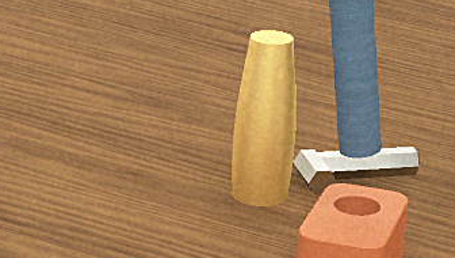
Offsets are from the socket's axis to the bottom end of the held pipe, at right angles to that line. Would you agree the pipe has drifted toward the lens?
No
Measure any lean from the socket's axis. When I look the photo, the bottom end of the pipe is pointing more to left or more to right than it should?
right
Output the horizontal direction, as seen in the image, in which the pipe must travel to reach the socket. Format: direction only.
right
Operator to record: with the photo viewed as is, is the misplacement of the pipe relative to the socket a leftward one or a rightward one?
Leftward
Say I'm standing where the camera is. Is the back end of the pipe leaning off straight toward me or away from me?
Toward
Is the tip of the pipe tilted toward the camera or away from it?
away
